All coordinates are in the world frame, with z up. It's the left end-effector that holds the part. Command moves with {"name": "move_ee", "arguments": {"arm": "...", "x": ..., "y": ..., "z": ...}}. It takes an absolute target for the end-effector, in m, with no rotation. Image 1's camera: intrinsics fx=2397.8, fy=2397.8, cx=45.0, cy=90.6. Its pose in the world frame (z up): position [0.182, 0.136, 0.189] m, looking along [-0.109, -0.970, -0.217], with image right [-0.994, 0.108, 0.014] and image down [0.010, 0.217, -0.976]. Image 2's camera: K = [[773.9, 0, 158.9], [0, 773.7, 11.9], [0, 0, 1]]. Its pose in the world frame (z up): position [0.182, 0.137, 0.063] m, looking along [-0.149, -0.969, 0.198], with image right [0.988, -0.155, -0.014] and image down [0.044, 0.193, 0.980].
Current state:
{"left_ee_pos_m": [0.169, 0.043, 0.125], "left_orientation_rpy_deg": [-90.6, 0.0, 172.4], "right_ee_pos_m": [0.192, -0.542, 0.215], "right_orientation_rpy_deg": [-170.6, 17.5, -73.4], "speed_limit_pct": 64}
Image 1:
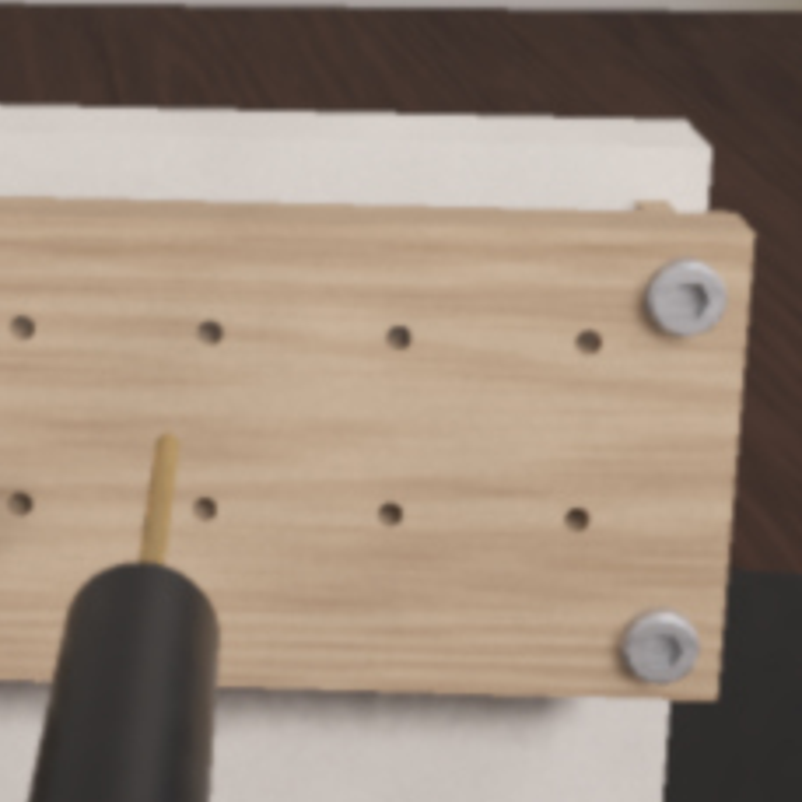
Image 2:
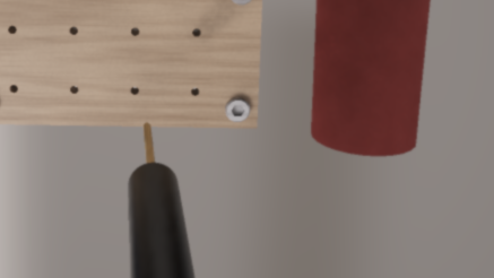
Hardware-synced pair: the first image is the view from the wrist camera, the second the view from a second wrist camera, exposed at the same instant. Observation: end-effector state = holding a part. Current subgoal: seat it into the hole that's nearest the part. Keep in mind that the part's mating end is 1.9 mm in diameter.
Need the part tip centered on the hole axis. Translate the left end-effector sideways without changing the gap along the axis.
{"name": "move_ee", "arguments": {"arm": "left", "x": 0.165, "y": 0.044, "z": 0.125}}
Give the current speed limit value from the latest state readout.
64%
